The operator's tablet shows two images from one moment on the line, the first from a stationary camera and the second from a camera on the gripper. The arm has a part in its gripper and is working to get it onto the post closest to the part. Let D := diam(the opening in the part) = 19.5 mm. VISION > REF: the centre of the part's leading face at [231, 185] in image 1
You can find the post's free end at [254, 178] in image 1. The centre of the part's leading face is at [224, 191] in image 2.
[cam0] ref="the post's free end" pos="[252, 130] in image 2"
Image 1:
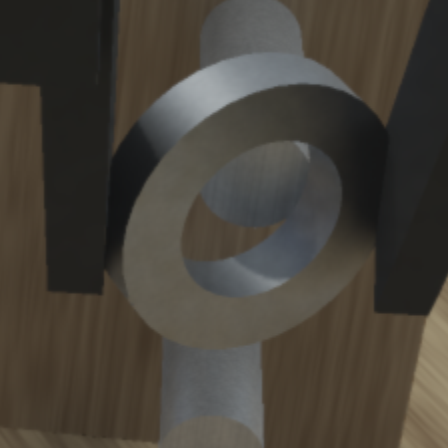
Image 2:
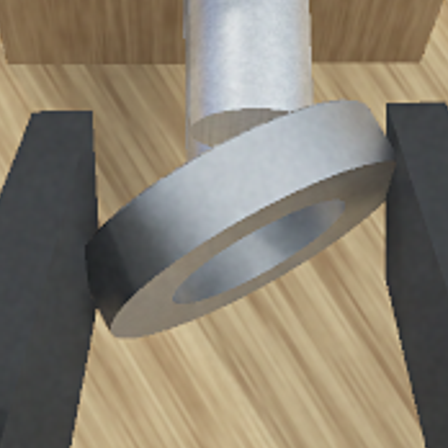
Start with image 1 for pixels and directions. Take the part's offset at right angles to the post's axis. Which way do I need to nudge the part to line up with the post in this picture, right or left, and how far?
Right, 3 mm
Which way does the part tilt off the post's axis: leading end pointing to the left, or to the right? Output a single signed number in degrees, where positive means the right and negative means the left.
-27
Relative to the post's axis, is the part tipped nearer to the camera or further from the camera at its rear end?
further
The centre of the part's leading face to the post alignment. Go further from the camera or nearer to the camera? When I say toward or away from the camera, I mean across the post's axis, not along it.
further
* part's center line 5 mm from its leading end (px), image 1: [253, 209]
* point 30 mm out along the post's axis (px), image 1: [258, 329]
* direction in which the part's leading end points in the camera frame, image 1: [-0.46, -0.51, 0.73]
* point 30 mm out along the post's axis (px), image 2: [259, 420]
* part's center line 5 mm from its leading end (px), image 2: [249, 234]
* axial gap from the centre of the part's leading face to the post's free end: 8 mm
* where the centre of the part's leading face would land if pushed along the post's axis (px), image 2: [223, 119]
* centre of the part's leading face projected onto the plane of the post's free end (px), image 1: [231, 151]
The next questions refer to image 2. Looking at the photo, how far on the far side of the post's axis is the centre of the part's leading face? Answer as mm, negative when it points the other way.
-3
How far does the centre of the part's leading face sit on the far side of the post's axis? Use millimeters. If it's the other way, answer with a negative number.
-3
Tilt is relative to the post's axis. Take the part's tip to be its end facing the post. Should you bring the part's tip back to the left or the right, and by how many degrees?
The right, 28°
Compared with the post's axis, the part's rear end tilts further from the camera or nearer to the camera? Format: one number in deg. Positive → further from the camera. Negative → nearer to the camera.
2
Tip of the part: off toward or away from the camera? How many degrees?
Toward, 2°
